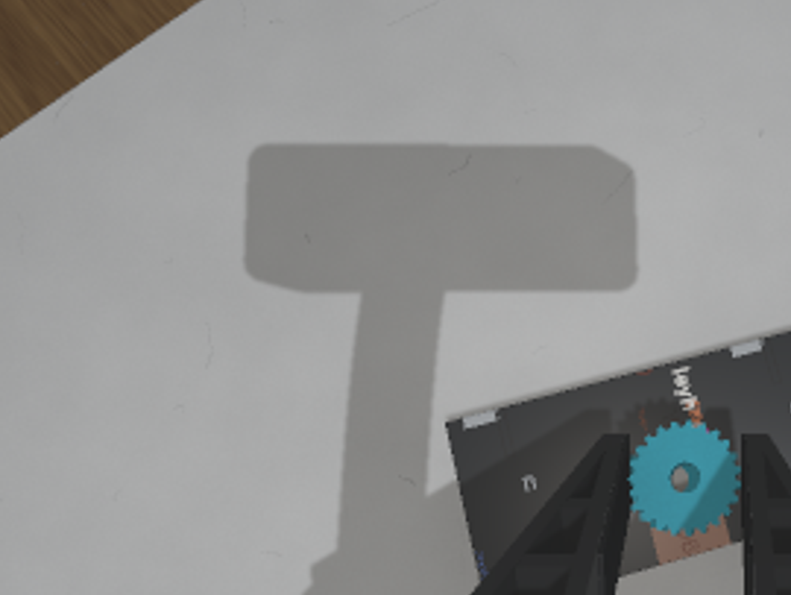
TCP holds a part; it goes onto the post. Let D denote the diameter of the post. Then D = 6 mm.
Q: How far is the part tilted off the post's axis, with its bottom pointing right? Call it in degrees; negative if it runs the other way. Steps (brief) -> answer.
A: Bottom at [686, 479]
10 mm back along its center line: [684, 476]
If it were straight, that would be at [687, 478]
The difference has a component of 3.3 px left
At about 4.92 px/mm, that's 3.3 / 4.92 = 0.7 mm
Its back end leans asin(0.7 / 10) = 4° that way, so its bottom points right
Answer: 4
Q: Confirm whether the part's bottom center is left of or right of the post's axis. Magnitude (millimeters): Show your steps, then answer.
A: Bottom at [686, 479], post at [674, 479]
Gap along the axis ≈ 1.0 mm
Pushed straight on, it lands at [686, 479]
Its miss has a component of 11.6 px right
Scale that way ≈ 4.63 px/mm
Offset = 11.6 / 4.63 = 2.5 mm
Answer: right, 2.5 mm
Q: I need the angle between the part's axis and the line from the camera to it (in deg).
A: 4°
